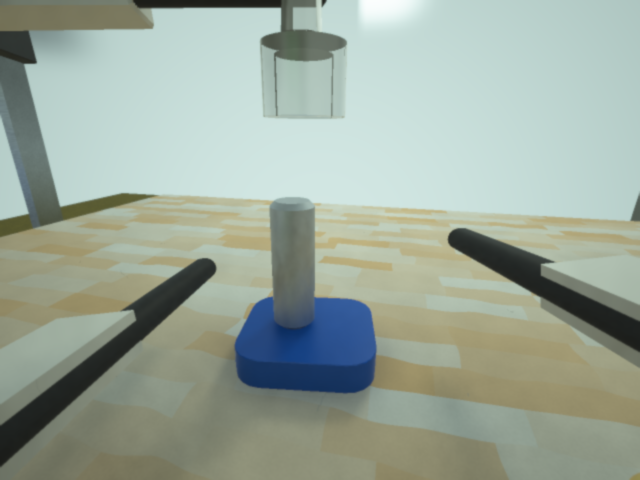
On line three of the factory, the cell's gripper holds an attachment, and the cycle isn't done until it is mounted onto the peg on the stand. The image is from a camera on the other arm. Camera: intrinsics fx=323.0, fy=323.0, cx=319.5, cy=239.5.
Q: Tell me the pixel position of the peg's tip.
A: (292, 200)

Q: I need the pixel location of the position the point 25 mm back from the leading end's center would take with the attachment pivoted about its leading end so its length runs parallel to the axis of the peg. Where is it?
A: (303, 26)

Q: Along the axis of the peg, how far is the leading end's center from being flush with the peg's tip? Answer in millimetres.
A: 27.5 mm

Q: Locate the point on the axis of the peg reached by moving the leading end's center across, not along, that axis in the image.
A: (290, 118)

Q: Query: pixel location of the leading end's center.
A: (304, 117)

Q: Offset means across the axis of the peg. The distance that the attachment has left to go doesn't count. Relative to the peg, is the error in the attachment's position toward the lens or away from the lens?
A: Toward the lens

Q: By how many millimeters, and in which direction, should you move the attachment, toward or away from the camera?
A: 5.1 mm away from the camera

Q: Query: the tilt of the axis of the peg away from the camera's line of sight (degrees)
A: 78°

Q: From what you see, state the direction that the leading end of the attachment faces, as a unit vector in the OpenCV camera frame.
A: [-0.01, 0.95, 0.32]

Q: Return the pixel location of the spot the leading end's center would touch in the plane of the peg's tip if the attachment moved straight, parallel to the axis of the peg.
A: (304, 203)

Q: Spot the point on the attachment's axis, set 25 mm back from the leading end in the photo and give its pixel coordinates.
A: (303, 26)

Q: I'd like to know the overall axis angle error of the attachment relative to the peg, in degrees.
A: 0°
